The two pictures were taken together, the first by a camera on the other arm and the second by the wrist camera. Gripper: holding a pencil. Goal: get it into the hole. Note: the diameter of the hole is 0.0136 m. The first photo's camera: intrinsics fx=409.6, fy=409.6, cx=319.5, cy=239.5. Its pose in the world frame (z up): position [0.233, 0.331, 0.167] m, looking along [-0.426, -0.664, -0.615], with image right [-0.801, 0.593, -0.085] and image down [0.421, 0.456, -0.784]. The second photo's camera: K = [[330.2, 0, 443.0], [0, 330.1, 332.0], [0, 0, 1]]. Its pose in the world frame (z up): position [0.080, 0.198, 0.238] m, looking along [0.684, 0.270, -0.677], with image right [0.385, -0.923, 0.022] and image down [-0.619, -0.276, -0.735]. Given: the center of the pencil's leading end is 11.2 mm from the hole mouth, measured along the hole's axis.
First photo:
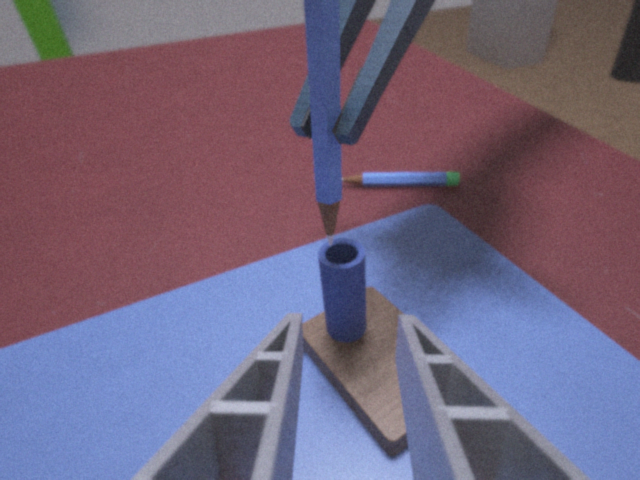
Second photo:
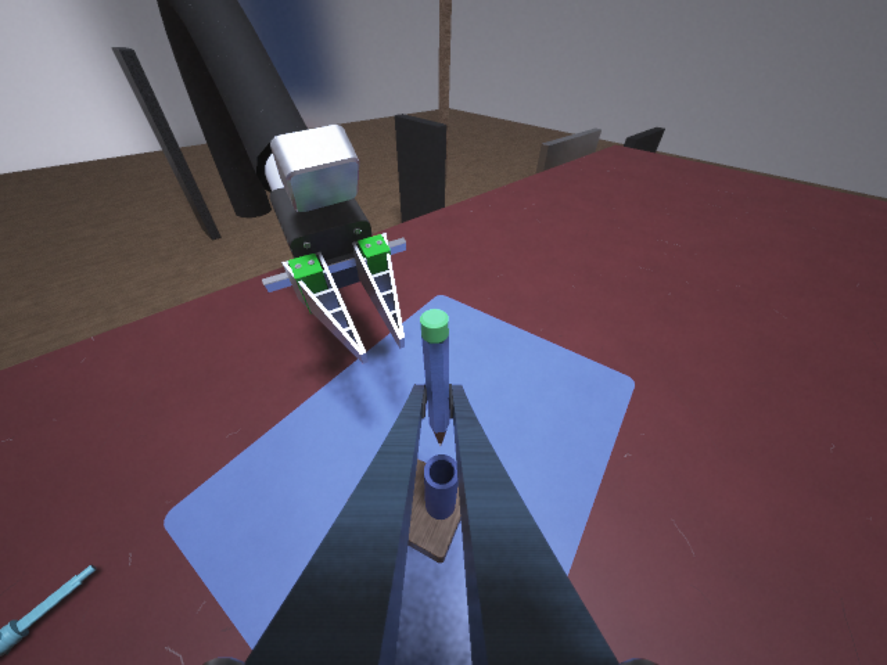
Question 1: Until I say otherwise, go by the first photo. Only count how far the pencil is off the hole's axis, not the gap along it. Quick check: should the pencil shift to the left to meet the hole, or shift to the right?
It should shift to the right.
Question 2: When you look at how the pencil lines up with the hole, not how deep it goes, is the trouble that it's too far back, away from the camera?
No
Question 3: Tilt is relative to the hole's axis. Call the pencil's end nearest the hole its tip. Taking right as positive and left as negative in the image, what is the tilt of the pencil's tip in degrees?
-2.2°
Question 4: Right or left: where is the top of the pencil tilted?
right
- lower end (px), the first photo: (330, 244)
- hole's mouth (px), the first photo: (341, 252)
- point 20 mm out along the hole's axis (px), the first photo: (338, 212)
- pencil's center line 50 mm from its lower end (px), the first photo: (325, 117)
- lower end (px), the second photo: (440, 445)
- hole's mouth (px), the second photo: (441, 471)
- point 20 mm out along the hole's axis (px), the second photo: (442, 453)
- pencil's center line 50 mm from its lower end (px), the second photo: (437, 390)
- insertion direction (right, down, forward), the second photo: [-0.02, 0.74, 0.68]
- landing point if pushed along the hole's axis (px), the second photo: (440, 455)
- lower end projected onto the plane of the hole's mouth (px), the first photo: (332, 266)
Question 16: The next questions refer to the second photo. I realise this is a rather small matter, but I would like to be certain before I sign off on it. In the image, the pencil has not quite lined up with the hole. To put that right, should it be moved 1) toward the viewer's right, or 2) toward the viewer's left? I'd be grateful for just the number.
1
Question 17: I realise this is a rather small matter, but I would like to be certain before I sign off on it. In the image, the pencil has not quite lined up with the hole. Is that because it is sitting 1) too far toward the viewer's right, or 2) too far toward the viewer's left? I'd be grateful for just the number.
2
